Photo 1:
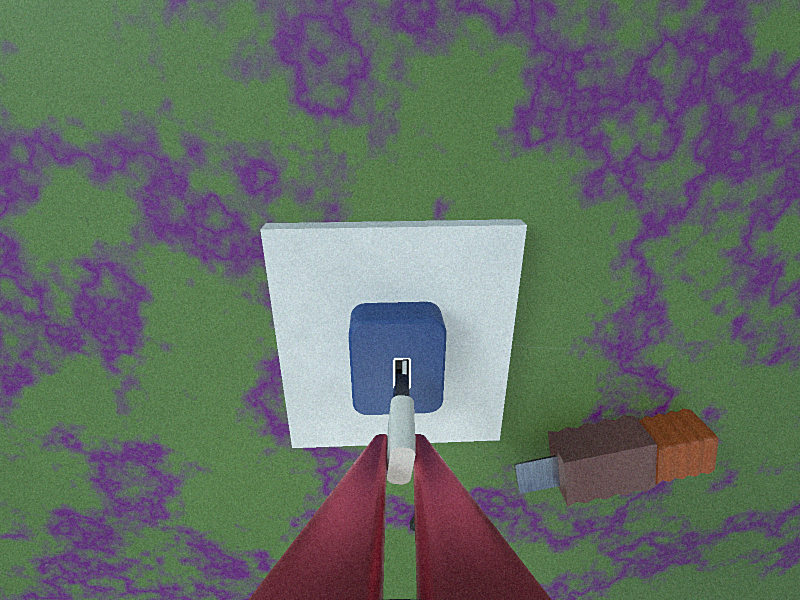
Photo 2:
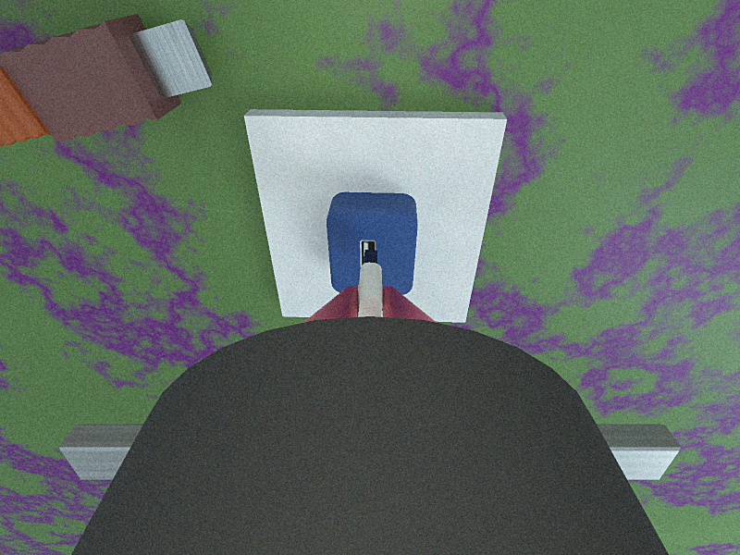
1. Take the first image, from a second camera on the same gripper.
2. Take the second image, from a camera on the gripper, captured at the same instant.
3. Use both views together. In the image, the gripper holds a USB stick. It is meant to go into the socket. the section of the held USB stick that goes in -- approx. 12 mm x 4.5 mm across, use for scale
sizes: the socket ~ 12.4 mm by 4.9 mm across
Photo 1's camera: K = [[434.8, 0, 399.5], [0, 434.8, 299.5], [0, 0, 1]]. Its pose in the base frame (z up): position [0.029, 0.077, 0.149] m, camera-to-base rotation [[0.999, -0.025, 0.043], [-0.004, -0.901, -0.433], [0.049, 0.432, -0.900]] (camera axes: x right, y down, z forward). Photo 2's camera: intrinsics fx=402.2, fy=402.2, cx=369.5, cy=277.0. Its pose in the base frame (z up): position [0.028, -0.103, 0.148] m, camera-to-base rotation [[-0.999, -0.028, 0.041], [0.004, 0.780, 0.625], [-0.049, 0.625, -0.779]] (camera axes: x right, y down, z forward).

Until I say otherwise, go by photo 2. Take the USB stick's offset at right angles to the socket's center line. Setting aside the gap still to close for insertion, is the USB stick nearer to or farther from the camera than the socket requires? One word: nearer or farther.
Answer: nearer

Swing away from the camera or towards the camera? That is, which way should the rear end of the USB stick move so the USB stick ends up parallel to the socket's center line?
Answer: away

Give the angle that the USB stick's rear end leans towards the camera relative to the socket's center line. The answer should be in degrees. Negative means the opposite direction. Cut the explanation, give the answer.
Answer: 6

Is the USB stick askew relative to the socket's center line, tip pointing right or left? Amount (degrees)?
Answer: 2 degrees left

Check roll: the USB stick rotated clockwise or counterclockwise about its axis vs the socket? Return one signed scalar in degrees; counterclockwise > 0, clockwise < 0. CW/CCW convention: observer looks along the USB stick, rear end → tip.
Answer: -6

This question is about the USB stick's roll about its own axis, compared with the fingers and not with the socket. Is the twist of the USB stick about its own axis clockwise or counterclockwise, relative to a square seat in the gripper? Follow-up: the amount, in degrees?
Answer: 6 degrees clockwise
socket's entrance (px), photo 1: [402, 374]
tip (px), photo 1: [400, 386]
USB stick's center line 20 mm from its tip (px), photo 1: [400, 432]
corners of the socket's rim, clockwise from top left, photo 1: [395, 359], [409, 358], [408, 388], [395, 388]
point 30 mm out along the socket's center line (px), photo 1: [407, 434]
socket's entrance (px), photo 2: [368, 254]
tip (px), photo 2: [369, 263]
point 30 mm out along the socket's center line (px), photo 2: [363, 308]
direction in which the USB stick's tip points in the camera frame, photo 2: [0.00, -0.55, 0.84]
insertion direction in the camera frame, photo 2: [0.05, -0.62, 0.78]
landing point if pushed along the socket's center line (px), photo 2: [370, 253]
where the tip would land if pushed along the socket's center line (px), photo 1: [399, 375]

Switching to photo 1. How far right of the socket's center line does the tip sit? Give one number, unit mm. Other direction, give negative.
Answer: -0.9

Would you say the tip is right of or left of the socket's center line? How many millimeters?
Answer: 0.9 mm left
